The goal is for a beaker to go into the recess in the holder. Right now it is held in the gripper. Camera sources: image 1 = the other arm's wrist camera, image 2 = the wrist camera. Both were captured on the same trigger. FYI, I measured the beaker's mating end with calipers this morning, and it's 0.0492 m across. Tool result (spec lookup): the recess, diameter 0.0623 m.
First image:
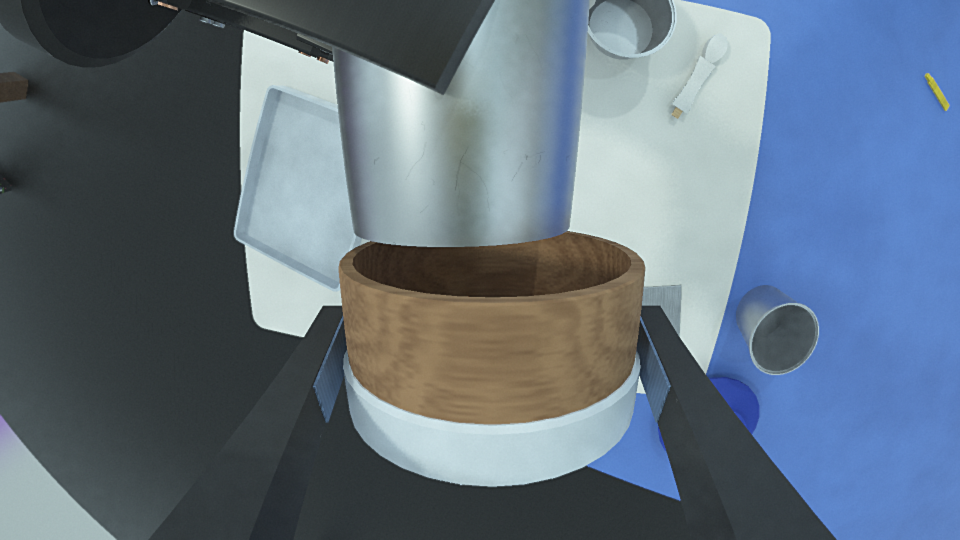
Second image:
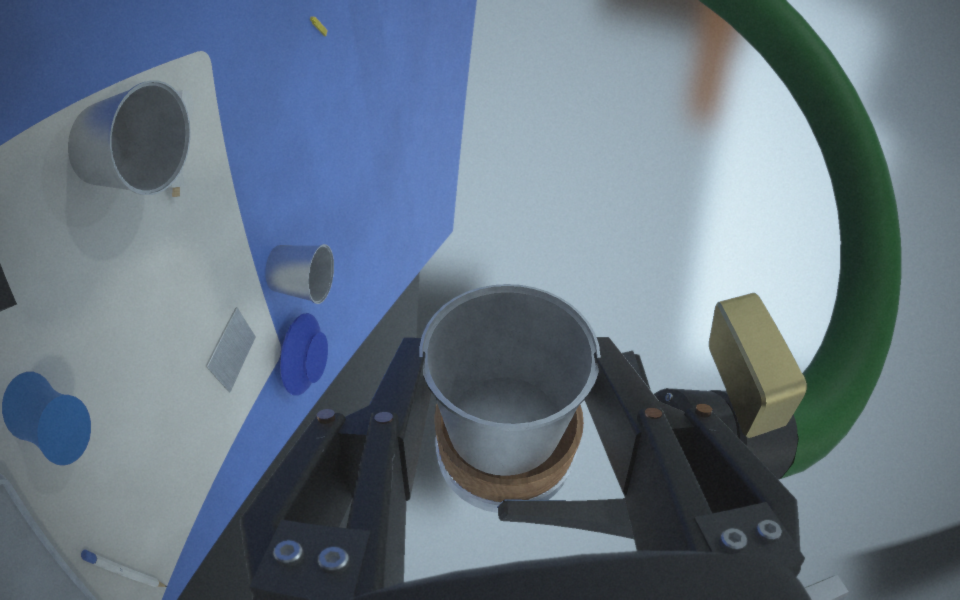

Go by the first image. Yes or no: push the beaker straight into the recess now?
No. Shift the beaker 6.9 mm right. Then push it straight in.
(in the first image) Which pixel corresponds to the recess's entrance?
(491, 252)
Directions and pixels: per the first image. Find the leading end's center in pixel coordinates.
(461, 224)
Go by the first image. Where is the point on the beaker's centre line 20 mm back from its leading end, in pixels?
(460, 136)
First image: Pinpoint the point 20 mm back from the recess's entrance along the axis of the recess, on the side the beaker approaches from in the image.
(492, 162)
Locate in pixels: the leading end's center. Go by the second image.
(504, 423)
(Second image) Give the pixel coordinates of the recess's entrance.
(509, 415)
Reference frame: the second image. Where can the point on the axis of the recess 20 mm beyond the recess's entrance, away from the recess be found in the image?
(512, 392)
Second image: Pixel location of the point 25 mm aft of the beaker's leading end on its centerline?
(507, 392)
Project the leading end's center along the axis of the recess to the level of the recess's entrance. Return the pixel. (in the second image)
(504, 429)
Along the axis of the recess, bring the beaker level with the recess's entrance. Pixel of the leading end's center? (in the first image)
(461, 249)
